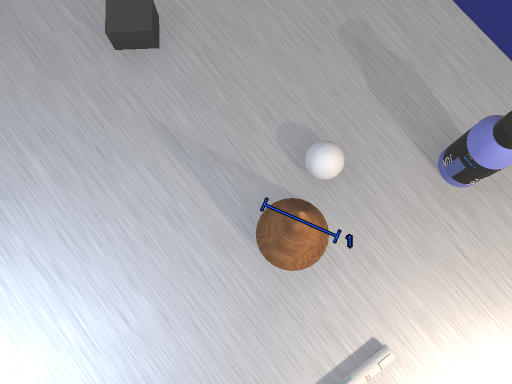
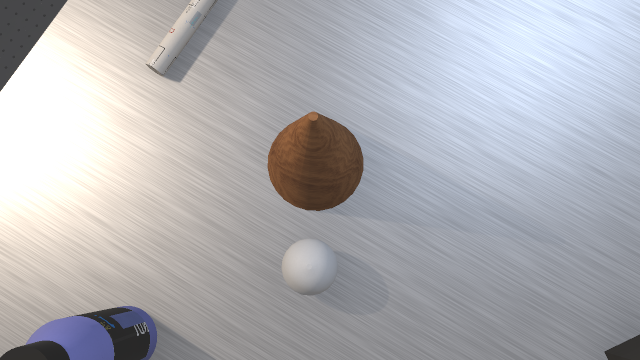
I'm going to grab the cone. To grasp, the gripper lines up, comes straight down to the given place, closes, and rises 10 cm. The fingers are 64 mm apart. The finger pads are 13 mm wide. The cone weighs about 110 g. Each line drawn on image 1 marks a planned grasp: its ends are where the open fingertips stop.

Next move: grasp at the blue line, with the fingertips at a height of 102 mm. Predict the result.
It's held firmly, and lifts cleanly.
